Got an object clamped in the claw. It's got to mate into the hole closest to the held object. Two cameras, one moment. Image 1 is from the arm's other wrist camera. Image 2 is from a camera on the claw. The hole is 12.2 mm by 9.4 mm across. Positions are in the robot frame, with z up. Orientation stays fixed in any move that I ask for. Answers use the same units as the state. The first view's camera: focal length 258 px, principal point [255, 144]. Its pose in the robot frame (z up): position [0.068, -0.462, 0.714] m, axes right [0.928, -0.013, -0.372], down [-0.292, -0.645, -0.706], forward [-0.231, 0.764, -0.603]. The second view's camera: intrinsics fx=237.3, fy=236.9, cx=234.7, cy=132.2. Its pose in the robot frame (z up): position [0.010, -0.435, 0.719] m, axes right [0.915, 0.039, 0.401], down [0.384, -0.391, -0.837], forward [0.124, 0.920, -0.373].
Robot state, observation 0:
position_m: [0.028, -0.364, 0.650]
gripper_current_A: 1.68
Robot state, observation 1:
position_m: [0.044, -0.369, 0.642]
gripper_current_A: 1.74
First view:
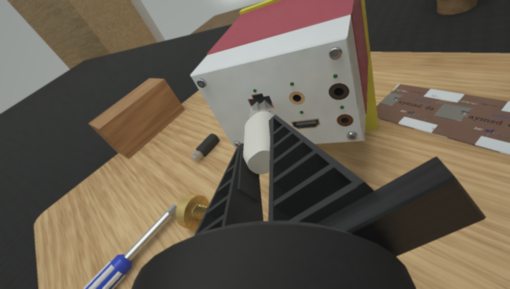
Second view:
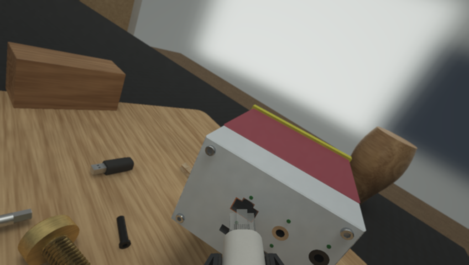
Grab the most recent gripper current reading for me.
1.74 A
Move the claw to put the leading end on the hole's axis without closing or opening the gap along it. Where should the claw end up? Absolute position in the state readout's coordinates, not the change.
[0.043, -0.369, 0.643]
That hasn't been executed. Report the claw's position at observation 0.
[0.028, -0.364, 0.650]
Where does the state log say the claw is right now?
[0.044, -0.369, 0.642]
